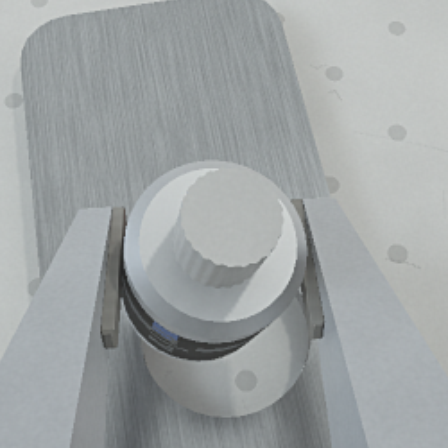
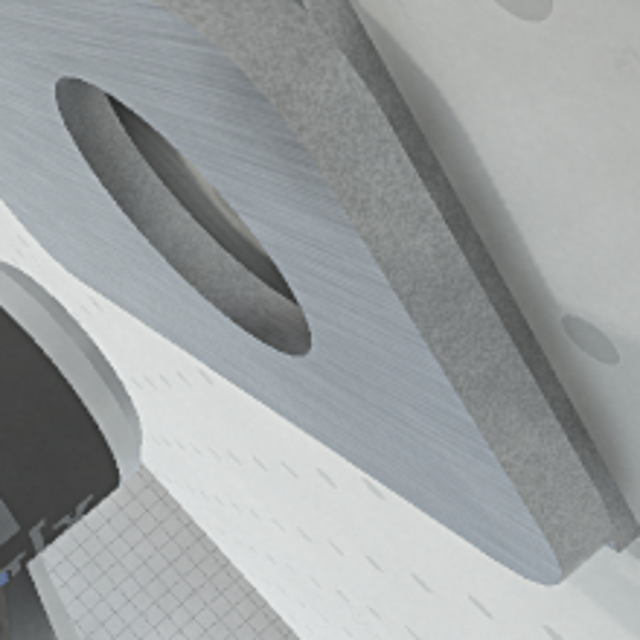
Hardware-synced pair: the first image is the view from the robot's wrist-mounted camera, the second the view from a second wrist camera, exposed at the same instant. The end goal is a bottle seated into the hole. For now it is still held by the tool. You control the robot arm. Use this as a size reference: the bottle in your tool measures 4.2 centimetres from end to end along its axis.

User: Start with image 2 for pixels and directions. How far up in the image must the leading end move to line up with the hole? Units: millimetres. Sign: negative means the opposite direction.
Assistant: +2.1

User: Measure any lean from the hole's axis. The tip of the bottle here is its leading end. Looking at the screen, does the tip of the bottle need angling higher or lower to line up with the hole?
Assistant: Higher

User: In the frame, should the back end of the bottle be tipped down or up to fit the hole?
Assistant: down

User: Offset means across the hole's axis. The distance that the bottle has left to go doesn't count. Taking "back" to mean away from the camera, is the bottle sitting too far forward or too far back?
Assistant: too far back

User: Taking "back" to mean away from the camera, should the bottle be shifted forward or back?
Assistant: forward

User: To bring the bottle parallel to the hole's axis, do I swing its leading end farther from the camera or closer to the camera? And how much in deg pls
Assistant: 10 degrees closer
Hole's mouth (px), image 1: (225, 329)
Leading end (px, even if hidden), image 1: (195, 288)
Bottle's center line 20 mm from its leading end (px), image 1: (209, 260)
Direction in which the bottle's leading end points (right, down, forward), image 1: [-0.14, 0.33, 0.93]
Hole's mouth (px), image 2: (177, 220)
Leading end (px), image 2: (61, 353)
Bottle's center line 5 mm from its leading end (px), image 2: (22, 385)
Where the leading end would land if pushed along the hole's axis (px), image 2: (182, 246)
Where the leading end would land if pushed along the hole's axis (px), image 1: (197, 313)
